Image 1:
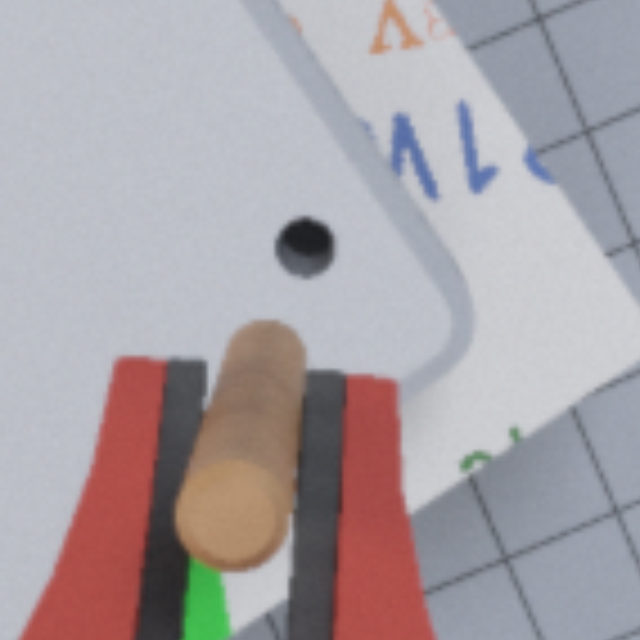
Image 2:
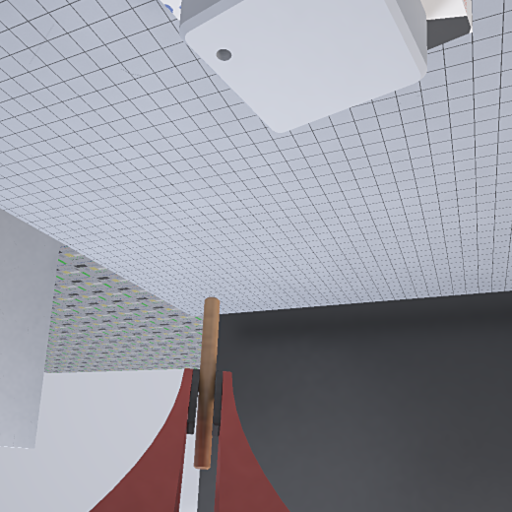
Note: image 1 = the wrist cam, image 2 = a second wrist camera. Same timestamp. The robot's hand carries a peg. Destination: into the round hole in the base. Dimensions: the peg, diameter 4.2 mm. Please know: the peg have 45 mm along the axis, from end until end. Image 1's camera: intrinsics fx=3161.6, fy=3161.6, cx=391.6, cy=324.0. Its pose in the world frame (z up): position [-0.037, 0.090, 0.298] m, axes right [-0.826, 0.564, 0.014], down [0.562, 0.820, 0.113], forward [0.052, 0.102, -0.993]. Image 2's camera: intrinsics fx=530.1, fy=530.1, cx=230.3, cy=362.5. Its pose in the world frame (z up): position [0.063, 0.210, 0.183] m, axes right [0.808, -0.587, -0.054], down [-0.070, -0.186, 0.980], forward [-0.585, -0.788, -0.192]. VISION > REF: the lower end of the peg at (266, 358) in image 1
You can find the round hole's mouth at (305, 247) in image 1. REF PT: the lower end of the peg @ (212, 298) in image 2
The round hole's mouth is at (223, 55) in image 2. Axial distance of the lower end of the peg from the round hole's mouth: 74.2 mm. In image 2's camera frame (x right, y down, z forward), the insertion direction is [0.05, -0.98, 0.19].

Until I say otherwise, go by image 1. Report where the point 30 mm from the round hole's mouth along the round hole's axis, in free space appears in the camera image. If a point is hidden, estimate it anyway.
(299, 289)
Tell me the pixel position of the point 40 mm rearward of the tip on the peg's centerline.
(237, 496)
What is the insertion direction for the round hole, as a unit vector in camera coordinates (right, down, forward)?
[-0.01, -0.11, 0.99]
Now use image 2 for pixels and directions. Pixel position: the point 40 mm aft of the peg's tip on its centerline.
(202, 449)
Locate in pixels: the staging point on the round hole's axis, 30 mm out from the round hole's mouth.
(217, 147)
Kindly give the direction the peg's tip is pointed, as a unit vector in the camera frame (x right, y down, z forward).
[0.05, -0.98, 0.20]
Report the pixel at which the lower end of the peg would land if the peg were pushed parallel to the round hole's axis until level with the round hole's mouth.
(227, 57)
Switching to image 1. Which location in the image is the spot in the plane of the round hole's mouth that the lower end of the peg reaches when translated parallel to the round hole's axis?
(291, 233)
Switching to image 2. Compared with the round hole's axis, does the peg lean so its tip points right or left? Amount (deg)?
0°
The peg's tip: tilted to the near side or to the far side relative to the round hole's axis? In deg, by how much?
0°
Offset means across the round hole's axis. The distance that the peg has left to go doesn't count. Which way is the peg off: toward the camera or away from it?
Away from the camera, 0.9 mm.
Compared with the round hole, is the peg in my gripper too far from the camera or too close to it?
It's too far from the camera.
